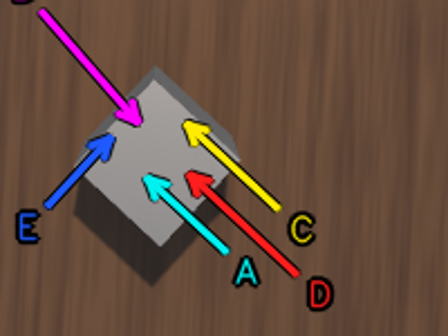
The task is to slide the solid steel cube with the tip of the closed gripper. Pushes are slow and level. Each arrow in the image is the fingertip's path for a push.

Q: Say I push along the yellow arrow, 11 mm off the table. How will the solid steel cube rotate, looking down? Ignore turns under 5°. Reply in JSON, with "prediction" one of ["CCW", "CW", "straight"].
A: {"prediction": "CCW"}
